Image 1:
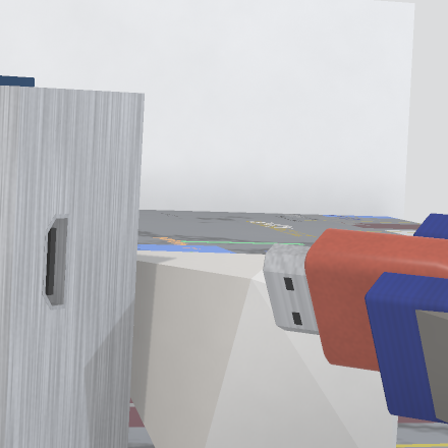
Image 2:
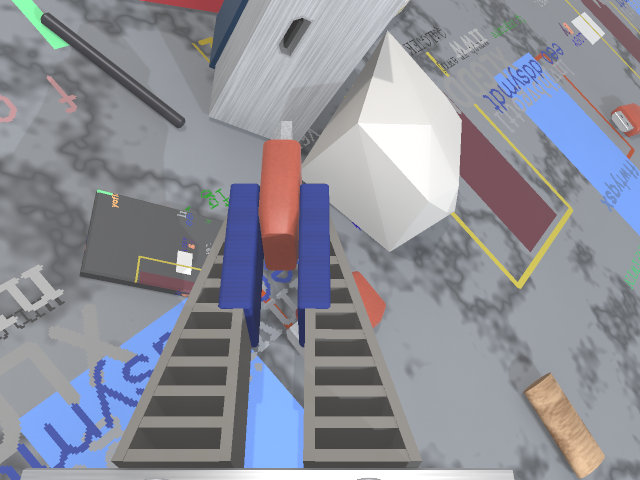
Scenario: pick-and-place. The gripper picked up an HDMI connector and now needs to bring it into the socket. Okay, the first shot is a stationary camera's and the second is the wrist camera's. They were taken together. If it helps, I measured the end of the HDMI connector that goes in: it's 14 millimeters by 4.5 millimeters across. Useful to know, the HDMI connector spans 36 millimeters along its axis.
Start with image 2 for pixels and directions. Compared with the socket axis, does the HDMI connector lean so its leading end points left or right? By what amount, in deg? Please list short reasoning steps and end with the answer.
Leading end at (284, 139)
30 mm back along its center line: (280, 232)
If it were straight, that would be at (280, 232)
The difference has a component of 0.0 px right
At about 4.21 px/mm, that's 0.0 / 4.21 = 0.0 mm
Its back end leans asin(0.0 / 30) = 0° that way
So: 0°
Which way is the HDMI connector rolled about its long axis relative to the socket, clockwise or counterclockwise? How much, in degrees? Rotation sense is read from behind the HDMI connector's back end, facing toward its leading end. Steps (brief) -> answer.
Across its leading end, its midline runs from (276, 139) to (292, 139)
Matched to the socket, that would run from (276, 136) to (292, 142)
So it's rolled about 29° counterclockwise
So: counterclockwise, 29°
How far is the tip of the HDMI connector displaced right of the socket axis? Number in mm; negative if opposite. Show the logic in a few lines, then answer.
Leading end at (284, 139), socket at (293, 36)
Gap along the axis ≈ 43.4 mm
Pushed straight in, it lands at (288, 34)
Its miss has a component of 4.4 px left
Scale that way ≈ 3.27 px/mm
Offset = 4.4 / 3.27 = 1.3 mm
So: -1.3
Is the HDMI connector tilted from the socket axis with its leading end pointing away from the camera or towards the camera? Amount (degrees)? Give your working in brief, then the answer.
If it were straight, the HDMI connector would be seen about 47° from end-on
It's seen about 47° from end-on
Its back end leans 47 - 47 = 0°
So: 0°
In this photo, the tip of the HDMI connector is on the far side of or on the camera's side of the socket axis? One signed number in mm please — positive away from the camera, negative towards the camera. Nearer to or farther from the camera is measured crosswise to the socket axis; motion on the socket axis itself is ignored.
-0.5
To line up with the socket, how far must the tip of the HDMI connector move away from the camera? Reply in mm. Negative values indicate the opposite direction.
0.5
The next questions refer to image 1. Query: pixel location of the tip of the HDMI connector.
(275, 290)
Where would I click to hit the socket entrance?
(56, 262)
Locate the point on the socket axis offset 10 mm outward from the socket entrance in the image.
(104, 267)
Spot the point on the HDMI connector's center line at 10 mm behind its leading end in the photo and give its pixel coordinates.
(333, 297)
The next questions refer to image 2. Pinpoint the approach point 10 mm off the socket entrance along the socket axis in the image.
(292, 57)
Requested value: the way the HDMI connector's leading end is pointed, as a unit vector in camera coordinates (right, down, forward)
[0.00, -0.83, 0.55]
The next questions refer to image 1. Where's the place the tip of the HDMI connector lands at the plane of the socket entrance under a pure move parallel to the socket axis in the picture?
(50, 263)
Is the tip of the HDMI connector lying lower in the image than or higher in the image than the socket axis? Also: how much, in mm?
lower, 0.3 mm
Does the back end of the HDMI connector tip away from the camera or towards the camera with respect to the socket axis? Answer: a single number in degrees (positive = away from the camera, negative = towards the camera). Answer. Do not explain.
0
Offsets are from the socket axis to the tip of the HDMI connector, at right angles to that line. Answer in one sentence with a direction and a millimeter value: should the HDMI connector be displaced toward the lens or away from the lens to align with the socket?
It should be displaced 1.4 mm away from the lens.
